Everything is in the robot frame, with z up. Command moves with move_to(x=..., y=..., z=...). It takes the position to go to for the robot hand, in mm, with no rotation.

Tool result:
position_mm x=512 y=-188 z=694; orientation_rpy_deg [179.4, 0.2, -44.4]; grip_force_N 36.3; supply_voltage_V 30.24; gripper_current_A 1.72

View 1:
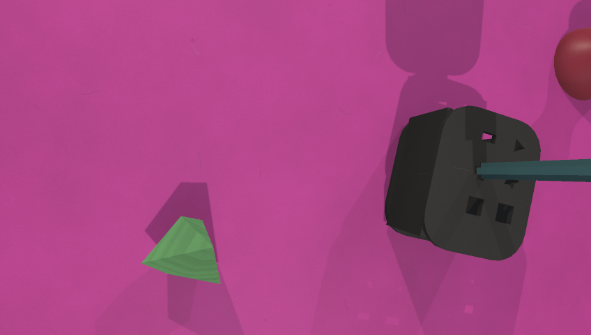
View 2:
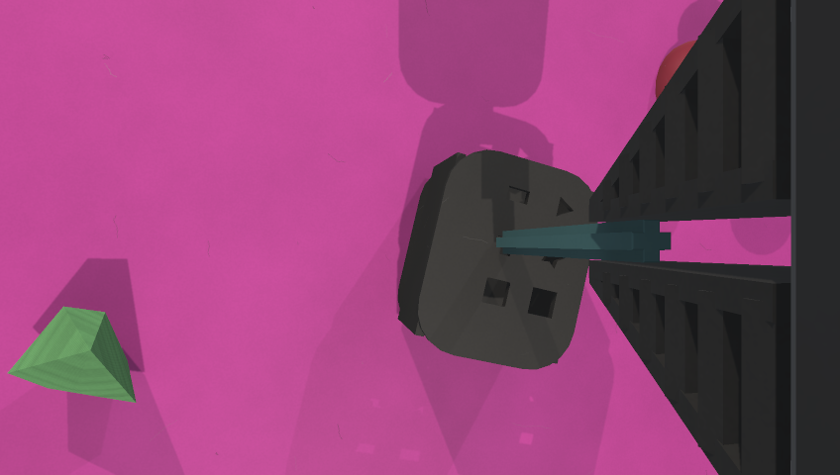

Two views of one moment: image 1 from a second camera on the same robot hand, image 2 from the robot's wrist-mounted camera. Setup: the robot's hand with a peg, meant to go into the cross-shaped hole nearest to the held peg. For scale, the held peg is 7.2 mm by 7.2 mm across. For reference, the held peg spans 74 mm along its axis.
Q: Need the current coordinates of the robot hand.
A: x=512 y=-188 z=694
